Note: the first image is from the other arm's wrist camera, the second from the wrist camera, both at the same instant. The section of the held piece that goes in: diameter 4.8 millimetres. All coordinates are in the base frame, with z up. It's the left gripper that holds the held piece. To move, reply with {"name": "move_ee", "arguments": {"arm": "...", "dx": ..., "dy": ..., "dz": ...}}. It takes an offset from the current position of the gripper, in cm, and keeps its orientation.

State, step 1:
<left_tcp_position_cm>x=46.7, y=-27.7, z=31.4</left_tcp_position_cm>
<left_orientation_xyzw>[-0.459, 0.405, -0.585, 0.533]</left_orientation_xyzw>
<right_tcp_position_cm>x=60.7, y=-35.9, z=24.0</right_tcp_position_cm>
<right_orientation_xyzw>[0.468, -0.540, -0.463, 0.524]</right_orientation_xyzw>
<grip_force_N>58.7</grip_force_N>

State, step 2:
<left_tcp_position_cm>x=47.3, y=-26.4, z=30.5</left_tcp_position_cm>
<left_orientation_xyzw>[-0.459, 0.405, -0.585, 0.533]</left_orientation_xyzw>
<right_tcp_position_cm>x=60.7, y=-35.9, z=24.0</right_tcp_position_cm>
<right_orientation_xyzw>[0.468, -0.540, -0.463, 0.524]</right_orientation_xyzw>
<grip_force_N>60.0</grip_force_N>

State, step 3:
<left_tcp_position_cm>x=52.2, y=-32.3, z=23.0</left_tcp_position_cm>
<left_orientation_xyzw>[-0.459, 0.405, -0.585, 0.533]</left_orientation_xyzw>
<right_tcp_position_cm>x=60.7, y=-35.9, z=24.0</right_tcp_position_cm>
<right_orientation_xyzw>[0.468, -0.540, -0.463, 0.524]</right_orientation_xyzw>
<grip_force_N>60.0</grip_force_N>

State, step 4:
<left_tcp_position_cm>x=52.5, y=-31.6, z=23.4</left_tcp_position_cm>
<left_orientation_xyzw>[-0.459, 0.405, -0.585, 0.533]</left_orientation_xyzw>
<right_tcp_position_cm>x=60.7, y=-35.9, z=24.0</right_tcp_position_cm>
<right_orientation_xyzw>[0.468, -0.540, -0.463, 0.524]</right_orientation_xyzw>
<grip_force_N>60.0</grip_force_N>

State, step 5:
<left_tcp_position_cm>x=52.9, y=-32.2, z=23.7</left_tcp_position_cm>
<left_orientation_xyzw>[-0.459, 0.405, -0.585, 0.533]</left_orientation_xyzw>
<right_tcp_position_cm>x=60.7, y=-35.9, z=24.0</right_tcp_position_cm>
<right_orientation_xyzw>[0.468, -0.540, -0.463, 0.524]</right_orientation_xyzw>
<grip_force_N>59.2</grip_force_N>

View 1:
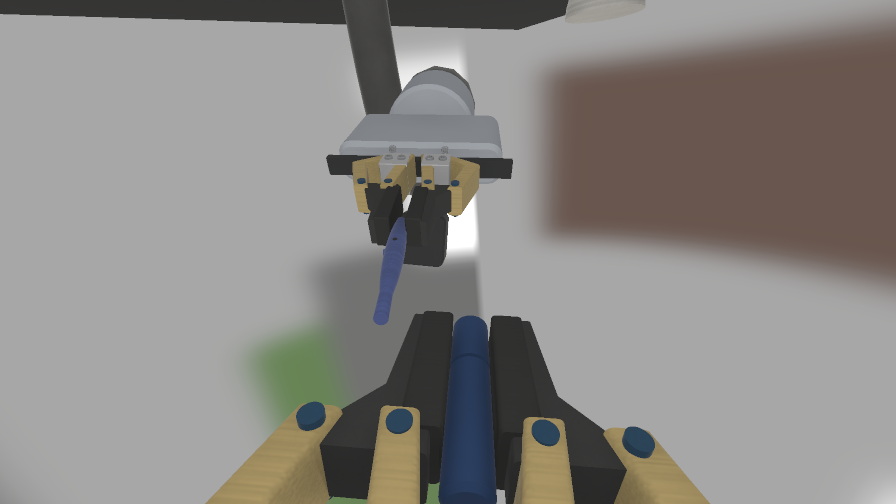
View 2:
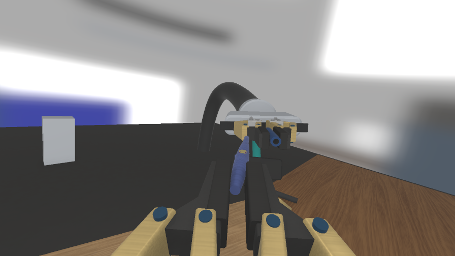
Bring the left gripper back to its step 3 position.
{"name": "move_ee", "arguments": {"arm": "left", "dx": -0.7, "dy": -0.1, "dz": -0.7}}
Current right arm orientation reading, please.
[0.468, -0.540, -0.463, 0.524]
